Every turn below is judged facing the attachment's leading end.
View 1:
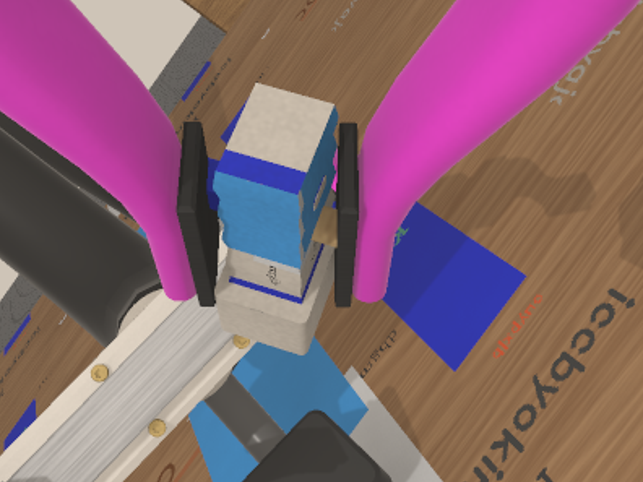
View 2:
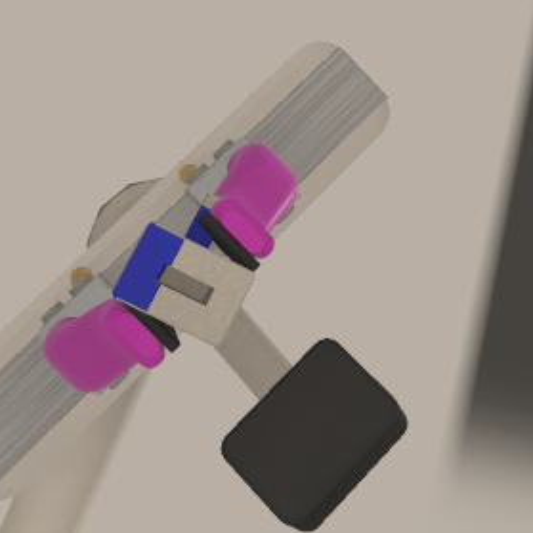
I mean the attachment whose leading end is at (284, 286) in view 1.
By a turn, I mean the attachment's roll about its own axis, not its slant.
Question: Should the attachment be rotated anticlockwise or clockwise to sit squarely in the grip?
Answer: clockwise
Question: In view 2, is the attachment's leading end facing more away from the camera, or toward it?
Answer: toward
